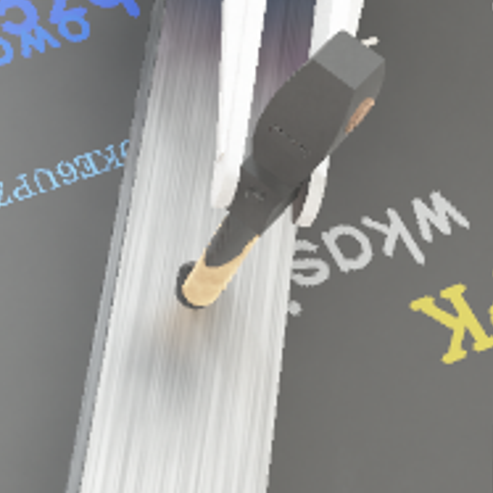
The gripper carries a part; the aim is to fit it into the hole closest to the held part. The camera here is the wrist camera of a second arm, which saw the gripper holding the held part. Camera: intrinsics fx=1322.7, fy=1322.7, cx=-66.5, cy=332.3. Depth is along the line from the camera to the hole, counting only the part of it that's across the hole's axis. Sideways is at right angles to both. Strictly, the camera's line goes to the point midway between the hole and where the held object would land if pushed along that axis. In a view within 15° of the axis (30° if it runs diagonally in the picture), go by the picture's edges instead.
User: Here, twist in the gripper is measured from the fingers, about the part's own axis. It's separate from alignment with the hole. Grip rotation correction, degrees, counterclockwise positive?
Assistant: +30°

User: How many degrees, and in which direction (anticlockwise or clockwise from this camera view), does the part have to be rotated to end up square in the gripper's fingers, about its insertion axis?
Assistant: 30°, anticlockwise

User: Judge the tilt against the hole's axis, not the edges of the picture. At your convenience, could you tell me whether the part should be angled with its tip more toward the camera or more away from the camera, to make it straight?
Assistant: Away

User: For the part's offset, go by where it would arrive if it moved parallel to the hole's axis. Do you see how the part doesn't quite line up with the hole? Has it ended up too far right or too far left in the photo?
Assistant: It's ended up too far right.

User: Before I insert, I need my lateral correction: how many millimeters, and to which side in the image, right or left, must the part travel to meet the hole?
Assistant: 2 mm, left

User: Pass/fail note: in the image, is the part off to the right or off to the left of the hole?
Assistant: Off to the right

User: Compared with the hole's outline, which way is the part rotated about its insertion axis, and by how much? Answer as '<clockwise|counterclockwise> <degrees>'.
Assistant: clockwise 30

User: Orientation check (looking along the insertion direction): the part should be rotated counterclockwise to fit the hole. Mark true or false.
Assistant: True
